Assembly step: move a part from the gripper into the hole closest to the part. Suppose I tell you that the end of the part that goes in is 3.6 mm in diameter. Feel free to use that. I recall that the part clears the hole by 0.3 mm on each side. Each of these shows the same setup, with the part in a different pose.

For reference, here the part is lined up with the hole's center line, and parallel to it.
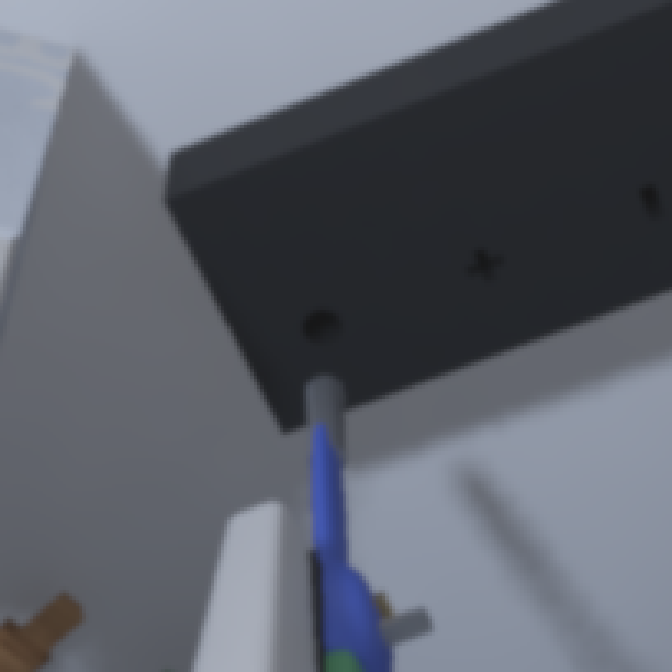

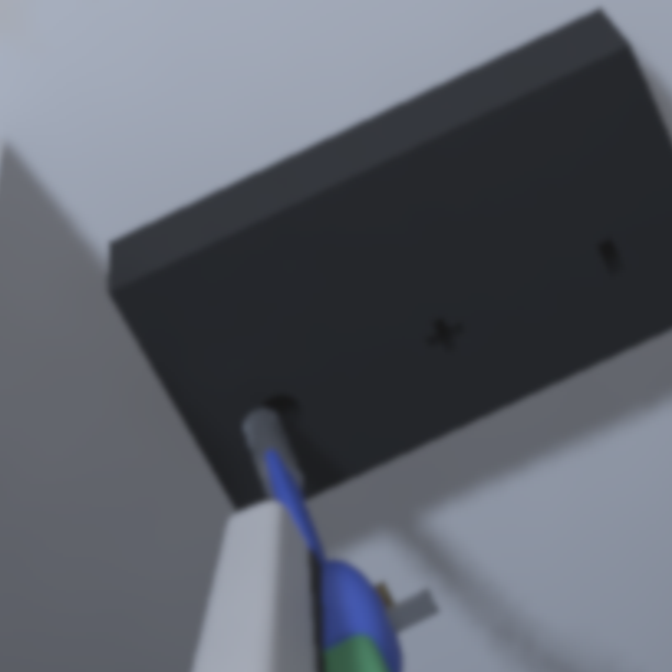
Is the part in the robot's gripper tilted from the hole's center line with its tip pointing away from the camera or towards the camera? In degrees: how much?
3 degrees away
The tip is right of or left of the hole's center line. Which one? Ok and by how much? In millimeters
2.0 mm left
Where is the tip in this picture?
(261, 424)

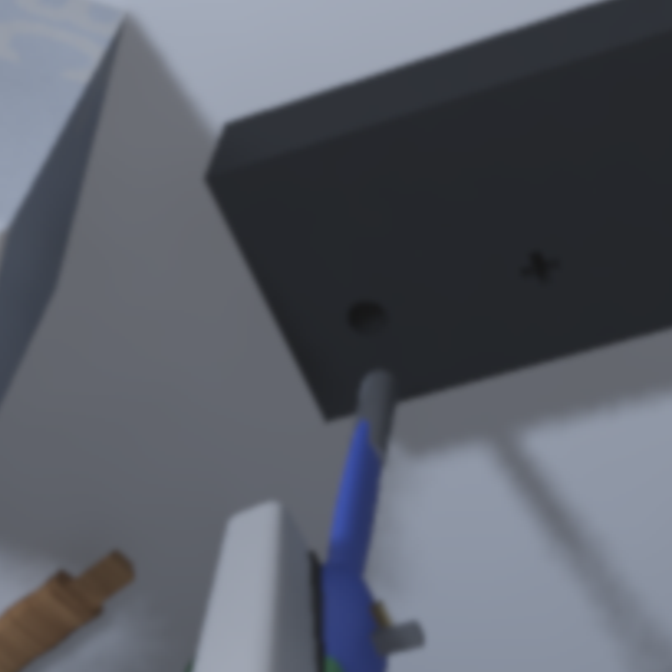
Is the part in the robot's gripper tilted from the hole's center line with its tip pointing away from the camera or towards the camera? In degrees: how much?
2 degrees away
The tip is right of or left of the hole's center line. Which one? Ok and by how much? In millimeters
2.5 mm right
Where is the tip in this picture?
(381, 385)
